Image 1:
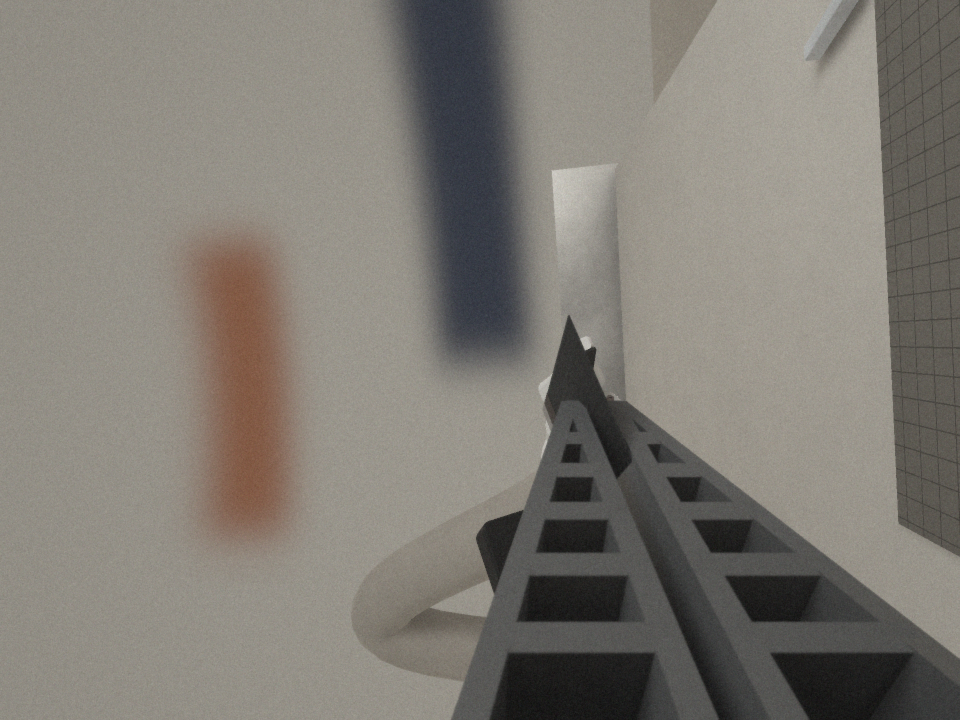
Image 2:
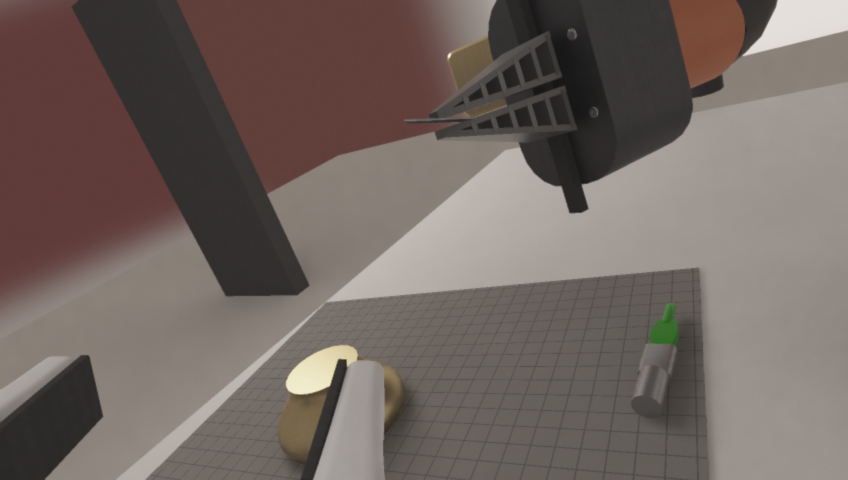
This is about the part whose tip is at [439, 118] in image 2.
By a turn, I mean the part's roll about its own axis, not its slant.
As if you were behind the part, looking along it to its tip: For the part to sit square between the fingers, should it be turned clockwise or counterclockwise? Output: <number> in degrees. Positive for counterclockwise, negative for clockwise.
-17
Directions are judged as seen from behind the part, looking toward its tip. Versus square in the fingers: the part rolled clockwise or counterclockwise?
counterclockwise
